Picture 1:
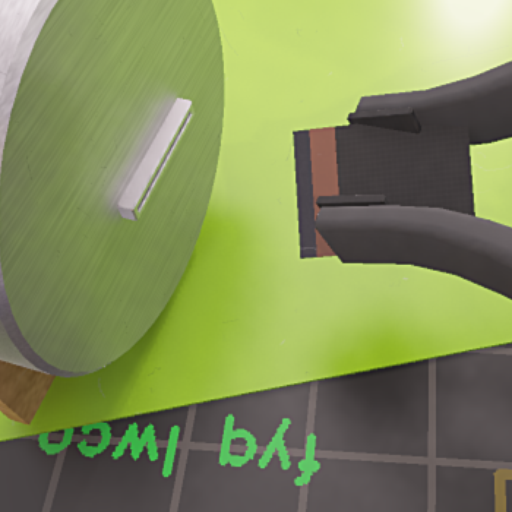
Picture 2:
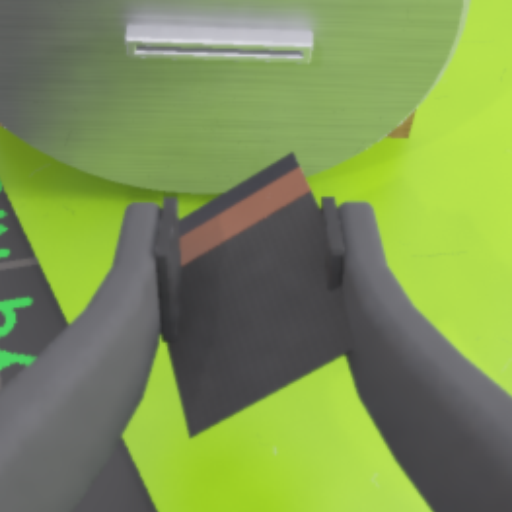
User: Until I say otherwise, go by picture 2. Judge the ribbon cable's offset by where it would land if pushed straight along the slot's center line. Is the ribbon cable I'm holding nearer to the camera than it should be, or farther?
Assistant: It's farther than it should be.

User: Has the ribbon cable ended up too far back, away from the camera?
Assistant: Yes

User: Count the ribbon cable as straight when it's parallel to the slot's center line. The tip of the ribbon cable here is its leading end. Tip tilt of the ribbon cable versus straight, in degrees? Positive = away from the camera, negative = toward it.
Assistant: +11°

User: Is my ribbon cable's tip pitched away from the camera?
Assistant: Yes.

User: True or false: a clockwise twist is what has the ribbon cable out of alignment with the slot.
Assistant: False

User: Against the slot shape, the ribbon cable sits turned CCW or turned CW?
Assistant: CCW

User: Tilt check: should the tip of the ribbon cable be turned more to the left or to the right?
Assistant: right

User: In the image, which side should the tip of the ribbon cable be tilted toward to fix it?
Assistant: Right

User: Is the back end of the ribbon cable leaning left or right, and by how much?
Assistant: Right, 14°

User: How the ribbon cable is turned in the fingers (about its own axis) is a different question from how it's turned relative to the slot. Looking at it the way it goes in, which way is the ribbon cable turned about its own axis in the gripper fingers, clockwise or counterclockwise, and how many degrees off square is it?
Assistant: 28° counterclockwise

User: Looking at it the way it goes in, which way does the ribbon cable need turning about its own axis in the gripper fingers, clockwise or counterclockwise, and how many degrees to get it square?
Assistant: 28° clockwise

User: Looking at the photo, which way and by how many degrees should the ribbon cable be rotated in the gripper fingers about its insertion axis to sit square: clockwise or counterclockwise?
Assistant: clockwise, 28°
